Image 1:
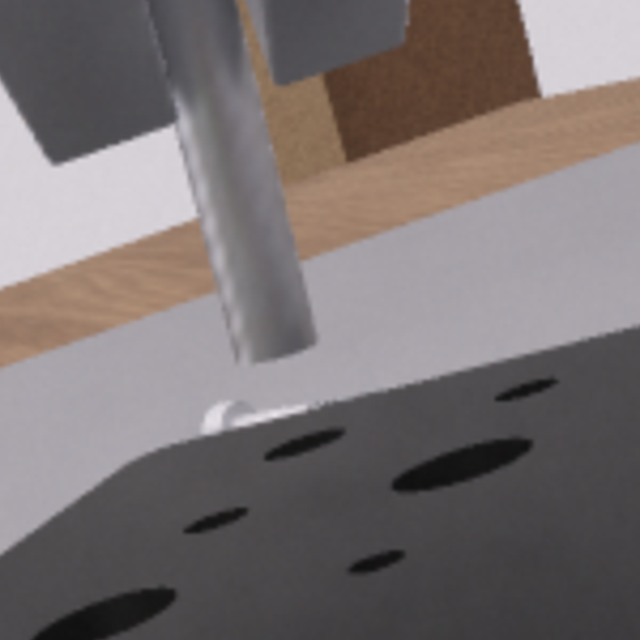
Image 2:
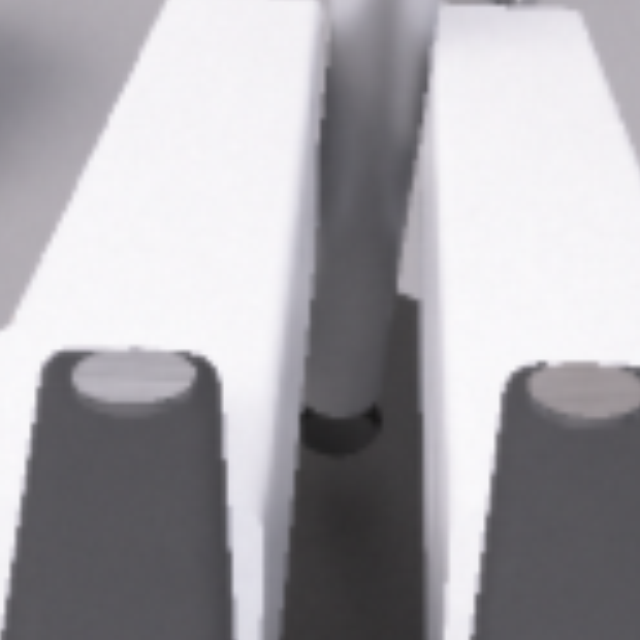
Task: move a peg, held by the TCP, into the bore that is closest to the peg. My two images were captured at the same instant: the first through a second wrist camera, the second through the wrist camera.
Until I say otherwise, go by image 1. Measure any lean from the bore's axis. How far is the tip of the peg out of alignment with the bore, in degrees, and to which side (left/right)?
4 degrees, left
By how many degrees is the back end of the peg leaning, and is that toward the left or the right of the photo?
4°, toward the right.
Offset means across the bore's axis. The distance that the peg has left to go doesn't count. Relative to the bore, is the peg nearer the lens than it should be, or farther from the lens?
Nearer
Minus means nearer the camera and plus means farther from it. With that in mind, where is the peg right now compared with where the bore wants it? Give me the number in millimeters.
-2.1 mm
